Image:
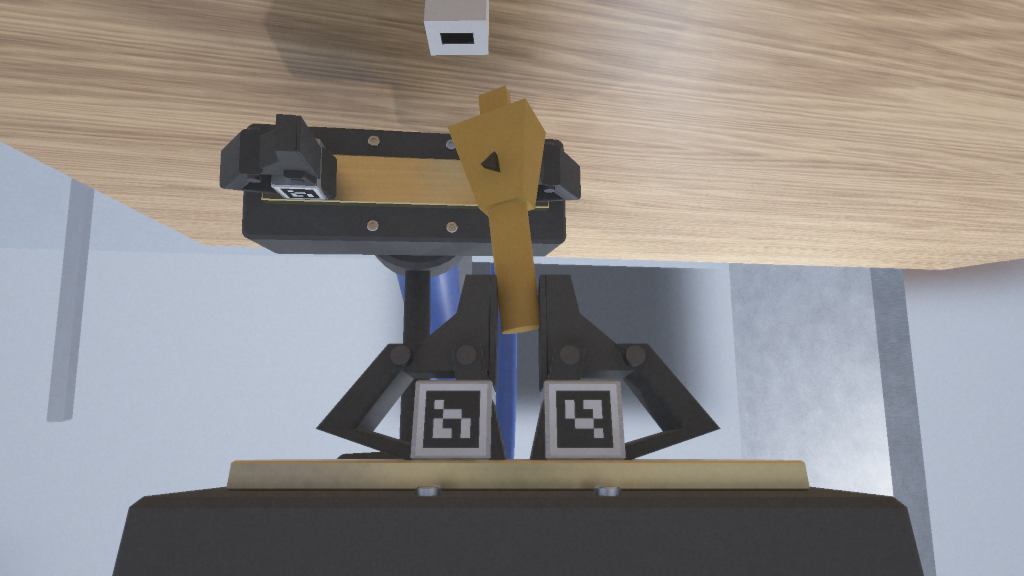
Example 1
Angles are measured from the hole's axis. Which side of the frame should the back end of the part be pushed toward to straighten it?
Left
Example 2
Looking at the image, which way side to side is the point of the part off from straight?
Left
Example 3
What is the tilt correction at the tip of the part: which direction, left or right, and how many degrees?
Right, 6°
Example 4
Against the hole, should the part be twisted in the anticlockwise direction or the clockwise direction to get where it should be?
clockwise
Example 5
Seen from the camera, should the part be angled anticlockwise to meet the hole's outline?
No
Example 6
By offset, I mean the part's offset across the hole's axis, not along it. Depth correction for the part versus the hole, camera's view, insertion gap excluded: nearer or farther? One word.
nearer
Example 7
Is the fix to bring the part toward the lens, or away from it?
Toward the lens, 7.4 mm.
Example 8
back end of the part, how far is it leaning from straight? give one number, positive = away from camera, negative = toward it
+3°
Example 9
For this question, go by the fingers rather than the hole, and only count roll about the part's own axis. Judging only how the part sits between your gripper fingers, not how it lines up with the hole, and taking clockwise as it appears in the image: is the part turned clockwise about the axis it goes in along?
No
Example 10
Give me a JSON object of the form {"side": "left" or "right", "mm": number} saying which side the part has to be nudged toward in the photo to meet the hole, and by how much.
{"side": "left", "mm": 11.2}
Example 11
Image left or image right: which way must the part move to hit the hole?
Image left
